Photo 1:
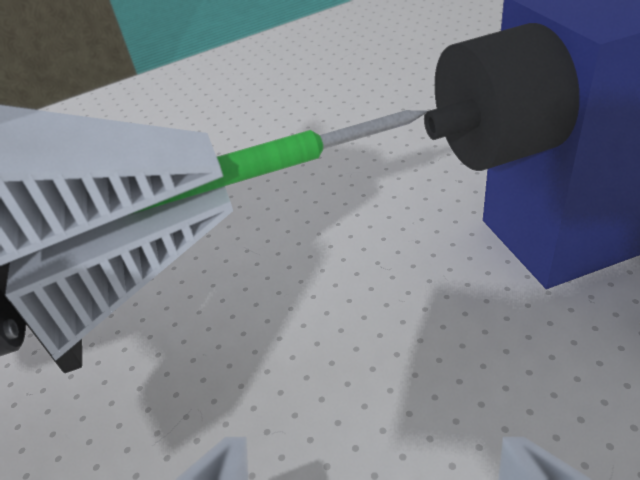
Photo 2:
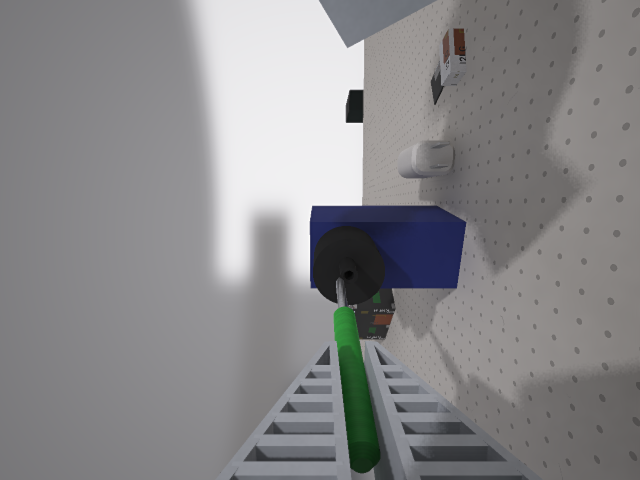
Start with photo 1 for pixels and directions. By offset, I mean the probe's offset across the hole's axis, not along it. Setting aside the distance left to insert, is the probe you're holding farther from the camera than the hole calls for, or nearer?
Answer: Nearer
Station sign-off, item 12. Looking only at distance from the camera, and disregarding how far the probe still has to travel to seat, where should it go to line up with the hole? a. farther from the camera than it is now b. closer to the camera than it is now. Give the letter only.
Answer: a
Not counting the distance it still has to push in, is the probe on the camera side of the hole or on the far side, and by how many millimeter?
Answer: On the camera side, 3 mm.
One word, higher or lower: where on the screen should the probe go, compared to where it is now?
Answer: lower
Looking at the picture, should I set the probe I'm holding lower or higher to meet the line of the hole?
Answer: lower
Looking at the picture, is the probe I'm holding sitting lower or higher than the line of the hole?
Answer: higher
